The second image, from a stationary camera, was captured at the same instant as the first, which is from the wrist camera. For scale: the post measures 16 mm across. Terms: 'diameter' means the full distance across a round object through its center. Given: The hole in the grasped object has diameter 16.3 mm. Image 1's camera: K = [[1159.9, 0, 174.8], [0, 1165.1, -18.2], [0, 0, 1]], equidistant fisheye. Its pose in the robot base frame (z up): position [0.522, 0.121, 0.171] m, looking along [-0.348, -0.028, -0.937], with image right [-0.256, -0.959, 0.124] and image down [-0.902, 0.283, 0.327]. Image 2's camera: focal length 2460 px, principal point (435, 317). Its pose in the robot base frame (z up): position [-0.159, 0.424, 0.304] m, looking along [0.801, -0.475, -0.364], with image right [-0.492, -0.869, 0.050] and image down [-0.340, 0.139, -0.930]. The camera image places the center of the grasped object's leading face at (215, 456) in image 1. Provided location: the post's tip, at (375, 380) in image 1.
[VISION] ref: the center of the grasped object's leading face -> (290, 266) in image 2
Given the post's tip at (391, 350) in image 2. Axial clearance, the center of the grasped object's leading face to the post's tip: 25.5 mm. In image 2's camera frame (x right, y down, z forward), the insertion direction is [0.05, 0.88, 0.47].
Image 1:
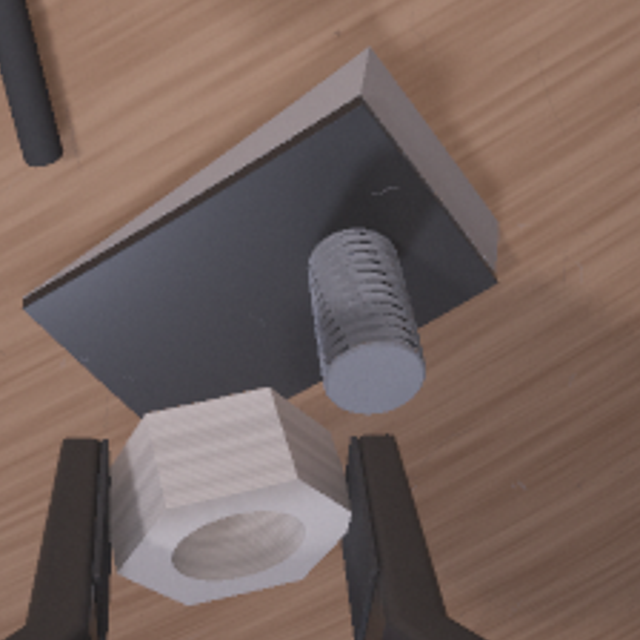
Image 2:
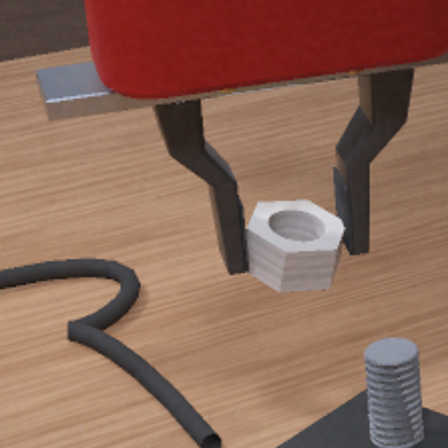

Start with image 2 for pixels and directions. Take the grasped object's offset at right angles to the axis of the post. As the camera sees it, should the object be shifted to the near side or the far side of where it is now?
the near side

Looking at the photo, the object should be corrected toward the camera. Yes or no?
Yes

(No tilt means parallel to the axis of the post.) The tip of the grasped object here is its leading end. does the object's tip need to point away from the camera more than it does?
no

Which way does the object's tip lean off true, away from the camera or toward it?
Away

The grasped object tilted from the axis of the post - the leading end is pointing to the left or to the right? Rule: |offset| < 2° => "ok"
left

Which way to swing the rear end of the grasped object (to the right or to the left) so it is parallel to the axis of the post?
left

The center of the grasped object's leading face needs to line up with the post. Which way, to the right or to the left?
right
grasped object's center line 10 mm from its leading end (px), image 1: (232, 522)
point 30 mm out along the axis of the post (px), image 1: (405, 535)
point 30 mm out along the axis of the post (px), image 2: (385, 256)
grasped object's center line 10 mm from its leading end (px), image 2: (295, 236)
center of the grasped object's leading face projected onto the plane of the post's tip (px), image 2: (296, 345)
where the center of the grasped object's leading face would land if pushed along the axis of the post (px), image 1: (210, 324)
